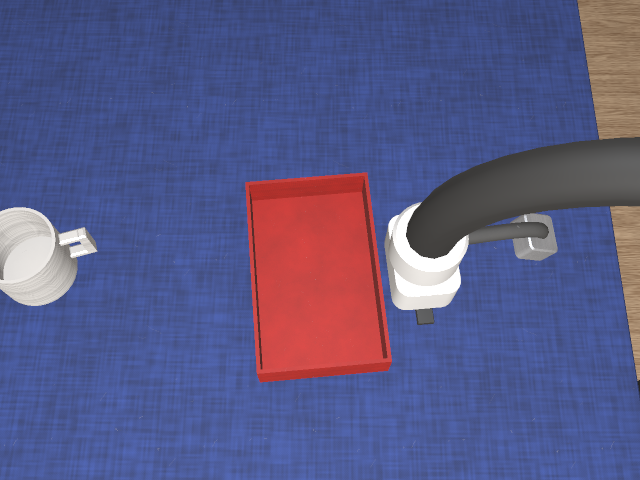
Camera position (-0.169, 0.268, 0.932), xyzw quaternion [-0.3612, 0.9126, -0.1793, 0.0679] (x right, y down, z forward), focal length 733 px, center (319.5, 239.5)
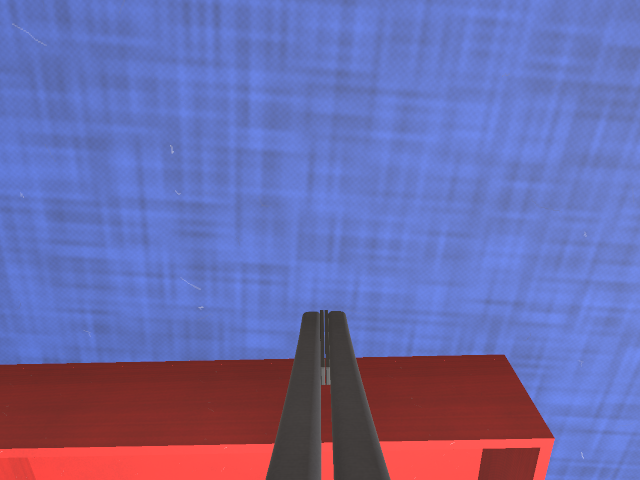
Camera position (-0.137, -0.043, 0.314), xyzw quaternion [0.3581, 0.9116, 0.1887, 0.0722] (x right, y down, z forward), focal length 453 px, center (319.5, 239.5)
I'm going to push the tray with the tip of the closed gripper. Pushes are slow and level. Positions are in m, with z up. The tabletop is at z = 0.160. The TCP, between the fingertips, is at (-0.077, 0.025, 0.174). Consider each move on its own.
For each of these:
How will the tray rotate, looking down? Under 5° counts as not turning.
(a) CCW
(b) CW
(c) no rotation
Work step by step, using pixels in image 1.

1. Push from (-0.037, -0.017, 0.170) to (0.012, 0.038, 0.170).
Center of mass: (315, 276)
Path: (404, 249) to (338, 255)
Looking along the push, its line passes 0.024 m right of the center of mass.
Pushing on the right turns it counterclockwise.
Answer: a

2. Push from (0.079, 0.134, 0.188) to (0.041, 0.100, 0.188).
Center of mass: (315, 276)
Path: (232, 270) to (280, 270)
Looking along the push, its line passes 0.002 m left of the center of mass.
That leaves almost no lever to turn it.
Answer: c

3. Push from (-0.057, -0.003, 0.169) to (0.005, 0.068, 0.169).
Center of mass: (315, 276)
Path: (409, 270) to (324, 277)
The line of the push goes through the center of mass.
That leaves almost no lever to turn it.
Answer: c

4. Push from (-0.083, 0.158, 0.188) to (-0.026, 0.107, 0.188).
Center of mass: (315, 276)
Path: (327, 389) to (320, 316)
Looking along the push, its line passes 0.001 m right of the center of mass.
That leaves almost no lever to turn it.
Answer: c

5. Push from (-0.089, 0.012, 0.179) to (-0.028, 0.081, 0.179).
Center of mass: (315, 276)
Path: (423, 295) to (339, 303)
Looking along the push, its line passes 0.034 m left of the center of mass.
Pushing on the left turns it clockwise.
Answer: b
